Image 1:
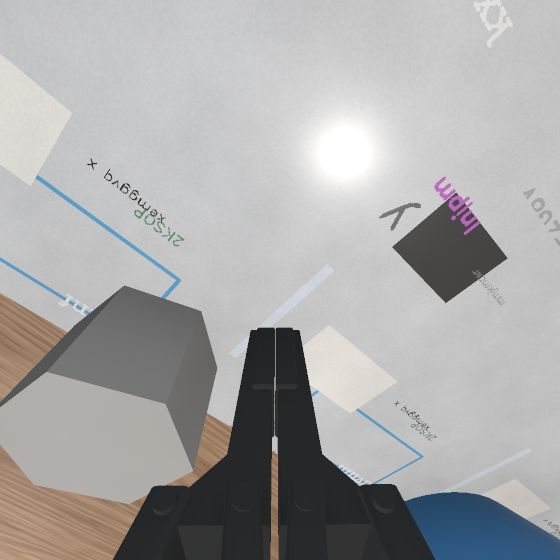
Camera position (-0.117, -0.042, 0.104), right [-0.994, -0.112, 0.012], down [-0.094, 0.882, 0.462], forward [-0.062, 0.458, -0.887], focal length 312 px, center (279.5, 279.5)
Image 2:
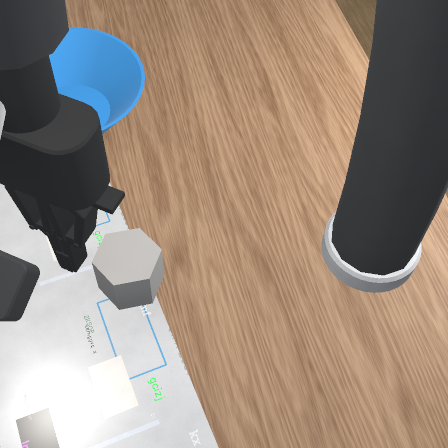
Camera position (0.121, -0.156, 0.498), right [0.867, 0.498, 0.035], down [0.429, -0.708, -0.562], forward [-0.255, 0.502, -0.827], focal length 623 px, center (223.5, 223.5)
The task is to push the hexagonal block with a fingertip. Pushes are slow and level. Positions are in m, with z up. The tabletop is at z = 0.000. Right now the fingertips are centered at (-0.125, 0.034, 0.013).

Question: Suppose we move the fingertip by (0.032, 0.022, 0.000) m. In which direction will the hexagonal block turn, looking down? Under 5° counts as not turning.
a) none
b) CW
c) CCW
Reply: b

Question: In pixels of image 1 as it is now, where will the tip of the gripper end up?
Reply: (188, 388)

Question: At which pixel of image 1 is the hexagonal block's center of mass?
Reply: (126, 388)

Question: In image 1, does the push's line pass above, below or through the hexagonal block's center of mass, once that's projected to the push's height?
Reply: Below it
